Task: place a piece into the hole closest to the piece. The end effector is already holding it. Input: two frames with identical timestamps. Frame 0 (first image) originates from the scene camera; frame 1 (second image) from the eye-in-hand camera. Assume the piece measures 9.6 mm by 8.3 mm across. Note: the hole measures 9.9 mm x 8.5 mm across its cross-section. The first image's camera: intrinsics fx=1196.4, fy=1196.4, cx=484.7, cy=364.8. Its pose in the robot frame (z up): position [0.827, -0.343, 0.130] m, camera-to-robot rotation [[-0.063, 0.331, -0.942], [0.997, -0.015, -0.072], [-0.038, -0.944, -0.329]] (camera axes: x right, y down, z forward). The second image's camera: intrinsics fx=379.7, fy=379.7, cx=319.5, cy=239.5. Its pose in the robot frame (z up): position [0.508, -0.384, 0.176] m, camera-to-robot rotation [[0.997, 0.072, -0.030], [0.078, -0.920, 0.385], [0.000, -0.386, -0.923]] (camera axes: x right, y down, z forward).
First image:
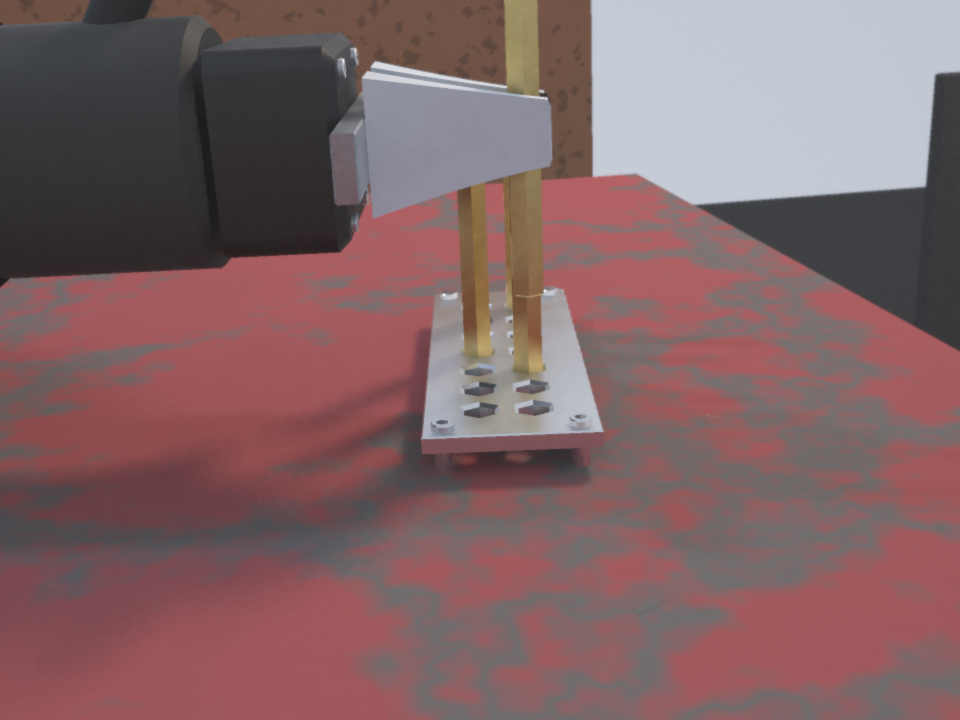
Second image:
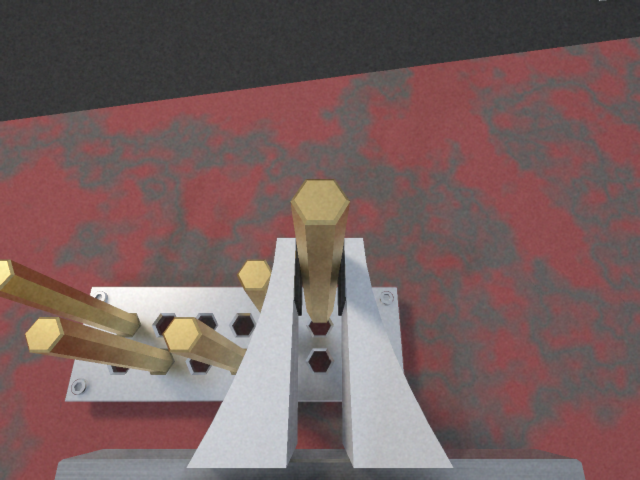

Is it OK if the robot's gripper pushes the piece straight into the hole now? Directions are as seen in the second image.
Yes. It's lined up and straight, so slide it straight in.
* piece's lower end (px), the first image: (528, 293)
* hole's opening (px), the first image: (531, 386)
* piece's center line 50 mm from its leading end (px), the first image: (523, 111)
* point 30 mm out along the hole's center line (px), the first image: (528, 285)
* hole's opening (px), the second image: (319, 325)
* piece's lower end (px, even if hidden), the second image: (319, 311)
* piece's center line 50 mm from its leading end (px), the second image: (320, 267)
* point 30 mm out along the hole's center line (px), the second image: (319, 310)
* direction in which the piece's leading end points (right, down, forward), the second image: [0.00, 0.39, 0.92]
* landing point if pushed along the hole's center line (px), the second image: (319, 325)
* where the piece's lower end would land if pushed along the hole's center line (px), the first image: (530, 386)
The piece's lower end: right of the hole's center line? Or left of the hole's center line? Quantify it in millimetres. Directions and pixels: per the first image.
0 mm
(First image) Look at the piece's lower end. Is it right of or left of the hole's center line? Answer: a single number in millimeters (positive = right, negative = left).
0
